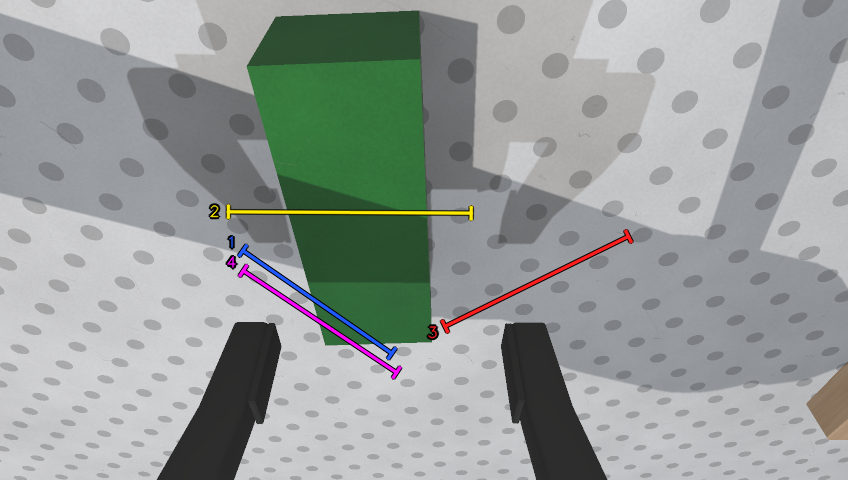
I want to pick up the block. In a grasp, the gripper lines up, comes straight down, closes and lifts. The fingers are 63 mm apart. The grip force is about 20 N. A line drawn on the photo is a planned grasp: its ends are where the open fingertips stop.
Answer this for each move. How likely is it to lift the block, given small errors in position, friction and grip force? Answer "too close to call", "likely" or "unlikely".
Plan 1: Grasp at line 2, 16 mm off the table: likely
